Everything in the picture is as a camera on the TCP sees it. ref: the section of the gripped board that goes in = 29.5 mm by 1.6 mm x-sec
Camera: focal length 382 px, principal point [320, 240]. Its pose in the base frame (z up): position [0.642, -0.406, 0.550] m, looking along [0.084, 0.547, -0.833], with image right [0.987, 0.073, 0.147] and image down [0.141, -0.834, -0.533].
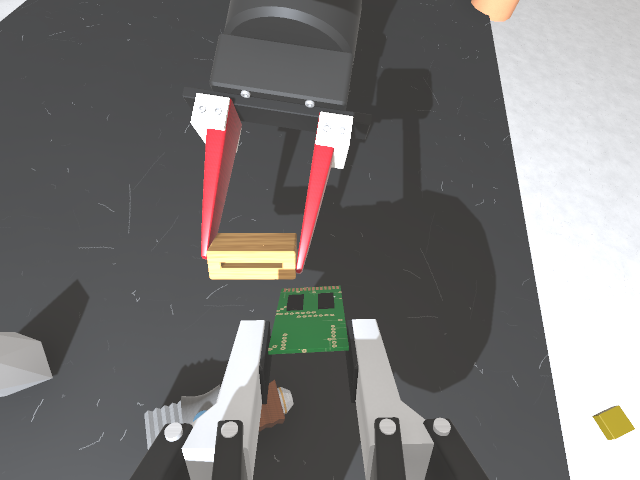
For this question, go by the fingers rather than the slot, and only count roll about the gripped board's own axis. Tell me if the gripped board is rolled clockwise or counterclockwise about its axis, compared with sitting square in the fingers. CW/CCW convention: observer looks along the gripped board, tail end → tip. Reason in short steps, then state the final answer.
Across its tip, its midline runs from [281, 290] to [340, 286]
Square in the fingers, that would run from [281, 288] to [340, 288]
So it's rolled about 3° counterclockwise
Final answer: counterclockwise
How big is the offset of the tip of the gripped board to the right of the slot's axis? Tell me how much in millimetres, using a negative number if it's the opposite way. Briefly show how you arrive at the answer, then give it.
Tip at [311, 288], slot at [251, 265]
Gap along the axis ≈ 6.4 mm
Pushed straight in, it lands at [311, 281]
Its miss has a component of 61.1 px right
Scale that way ≈ 1.97 px/mm
Offset = 61.1 / 1.97 = 31.0 mm
Final answer: +31.0
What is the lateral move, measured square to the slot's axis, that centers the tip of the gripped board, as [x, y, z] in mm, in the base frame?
[-31.0, 2.6, 4.0]
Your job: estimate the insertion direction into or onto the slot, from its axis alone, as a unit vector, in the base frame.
[0.00, 0.84, -0.54]
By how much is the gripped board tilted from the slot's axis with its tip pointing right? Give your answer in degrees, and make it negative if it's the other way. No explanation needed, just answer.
+2
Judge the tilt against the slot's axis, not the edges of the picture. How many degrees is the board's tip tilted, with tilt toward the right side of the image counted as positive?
2°
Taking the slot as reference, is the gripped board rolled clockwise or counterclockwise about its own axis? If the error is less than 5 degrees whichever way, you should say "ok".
ok
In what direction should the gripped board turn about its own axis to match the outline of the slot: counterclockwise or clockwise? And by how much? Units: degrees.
clockwise, 4 degrees
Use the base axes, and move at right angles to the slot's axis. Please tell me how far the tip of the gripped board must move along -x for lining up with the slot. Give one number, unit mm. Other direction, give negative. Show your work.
Move right ≈ -31.0 mm, along [1.00, 0.00, 0.00]
Move to the far side ≈ -4.6 mm, along [-0.01, -0.54, -0.84]
x: -31.0 × 1.0 + -4.6 × -0.01 = -31.0 mm
Final answer: +31.0
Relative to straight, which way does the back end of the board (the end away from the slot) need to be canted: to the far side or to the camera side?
Far side
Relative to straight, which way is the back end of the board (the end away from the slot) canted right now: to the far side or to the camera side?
Camera side
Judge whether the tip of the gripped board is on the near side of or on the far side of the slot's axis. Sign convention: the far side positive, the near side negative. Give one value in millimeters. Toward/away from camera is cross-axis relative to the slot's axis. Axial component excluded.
+4.6
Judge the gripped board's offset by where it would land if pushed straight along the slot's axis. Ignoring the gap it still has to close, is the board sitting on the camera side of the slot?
No
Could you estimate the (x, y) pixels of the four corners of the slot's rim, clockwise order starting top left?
[220, 263], [282, 263], [282, 268], [221, 268]
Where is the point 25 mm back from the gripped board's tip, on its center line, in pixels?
[310, 312]
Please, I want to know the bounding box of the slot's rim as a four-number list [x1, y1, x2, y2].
[220, 263, 282, 268]
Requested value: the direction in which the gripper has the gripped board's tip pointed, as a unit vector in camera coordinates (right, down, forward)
[-0.01, -0.29, 0.96]
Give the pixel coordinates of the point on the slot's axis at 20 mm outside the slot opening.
[245, 286]
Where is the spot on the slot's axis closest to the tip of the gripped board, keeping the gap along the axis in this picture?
[249, 271]
